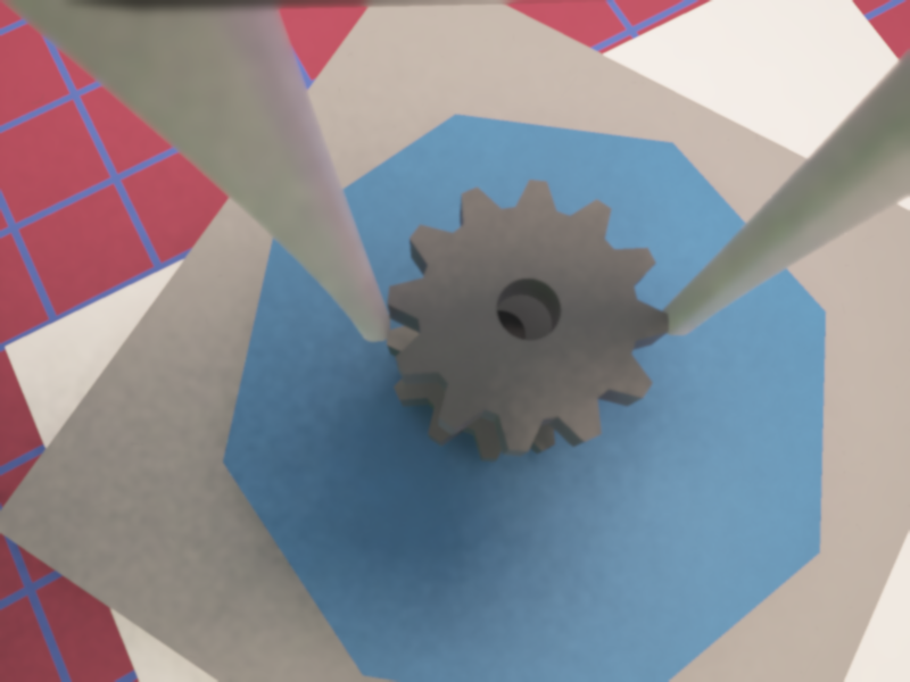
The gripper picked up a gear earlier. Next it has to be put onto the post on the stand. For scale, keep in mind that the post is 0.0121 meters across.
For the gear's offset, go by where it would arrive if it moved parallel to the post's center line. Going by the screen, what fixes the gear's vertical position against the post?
Bring it higher
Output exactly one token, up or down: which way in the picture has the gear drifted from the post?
down
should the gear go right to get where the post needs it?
no
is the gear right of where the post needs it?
yes
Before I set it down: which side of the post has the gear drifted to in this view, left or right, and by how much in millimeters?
Right, 3.6 millimeters
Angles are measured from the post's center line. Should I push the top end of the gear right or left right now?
Left
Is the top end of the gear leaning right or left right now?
Right
